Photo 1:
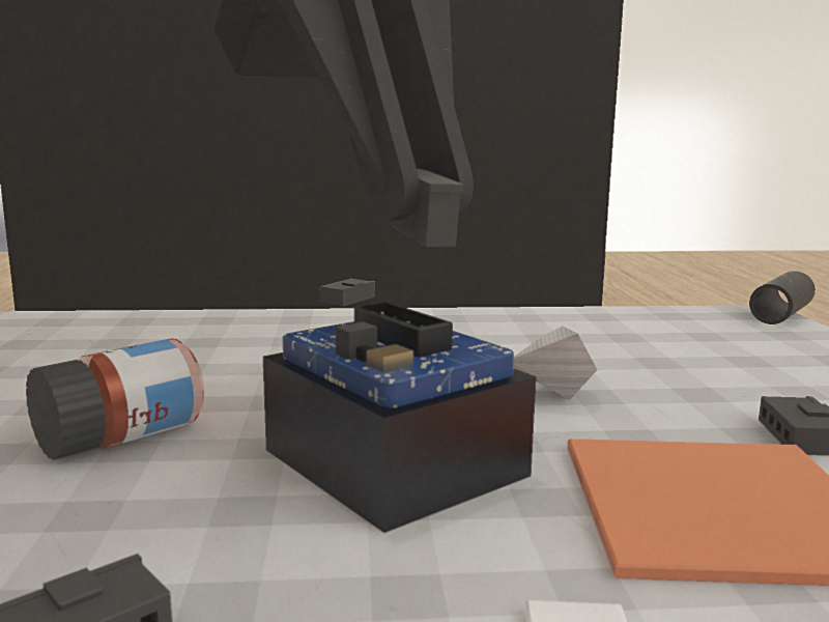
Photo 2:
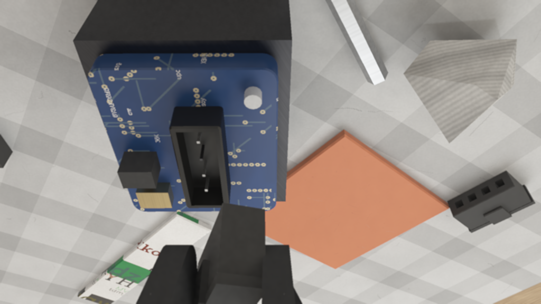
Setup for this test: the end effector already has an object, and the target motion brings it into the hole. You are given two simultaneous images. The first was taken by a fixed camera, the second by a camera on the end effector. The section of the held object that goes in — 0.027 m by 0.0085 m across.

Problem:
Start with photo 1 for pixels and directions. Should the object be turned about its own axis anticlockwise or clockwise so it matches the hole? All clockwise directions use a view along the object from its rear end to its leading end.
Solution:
Anticlockwise

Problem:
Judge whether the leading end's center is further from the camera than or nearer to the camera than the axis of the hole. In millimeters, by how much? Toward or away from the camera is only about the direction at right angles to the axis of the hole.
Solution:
Further, 6.2 mm

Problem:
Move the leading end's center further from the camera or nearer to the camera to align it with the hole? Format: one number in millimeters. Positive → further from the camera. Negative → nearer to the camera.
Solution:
-6.2

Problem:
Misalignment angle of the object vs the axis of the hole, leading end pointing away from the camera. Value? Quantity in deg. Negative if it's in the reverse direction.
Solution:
+4

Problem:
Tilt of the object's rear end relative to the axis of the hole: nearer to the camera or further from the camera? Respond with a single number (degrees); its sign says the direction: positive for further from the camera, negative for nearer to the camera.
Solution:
-4

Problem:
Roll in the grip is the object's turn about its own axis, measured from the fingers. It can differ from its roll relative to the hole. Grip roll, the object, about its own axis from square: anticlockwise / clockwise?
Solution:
Clockwise

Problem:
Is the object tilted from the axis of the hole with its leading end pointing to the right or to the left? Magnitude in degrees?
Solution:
Left, 3 deg

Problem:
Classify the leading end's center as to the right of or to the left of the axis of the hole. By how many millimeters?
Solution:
Right, 5.5 mm
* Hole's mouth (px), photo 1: x=401, y=314
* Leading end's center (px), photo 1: x=422, y=236
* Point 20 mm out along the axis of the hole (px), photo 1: x=402, y=242
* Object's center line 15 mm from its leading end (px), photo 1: x=426, y=182
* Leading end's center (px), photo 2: x=228, y=237
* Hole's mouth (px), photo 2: x=201, y=172
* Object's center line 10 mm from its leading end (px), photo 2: x=226, y=281
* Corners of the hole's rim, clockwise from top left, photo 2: x=175, y=132, x=214, y=132, x=223, y=205, x=191, y=205
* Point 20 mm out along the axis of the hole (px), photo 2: x=192, y=239
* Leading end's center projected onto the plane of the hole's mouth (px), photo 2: x=233, y=168
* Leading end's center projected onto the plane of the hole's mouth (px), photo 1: x=421, y=308

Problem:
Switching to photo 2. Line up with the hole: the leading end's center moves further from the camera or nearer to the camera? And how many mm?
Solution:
Further, 2.8 mm

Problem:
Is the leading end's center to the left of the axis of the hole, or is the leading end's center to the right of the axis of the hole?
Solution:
Right

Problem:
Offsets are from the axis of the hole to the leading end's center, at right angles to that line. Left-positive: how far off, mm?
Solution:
-7.8 mm
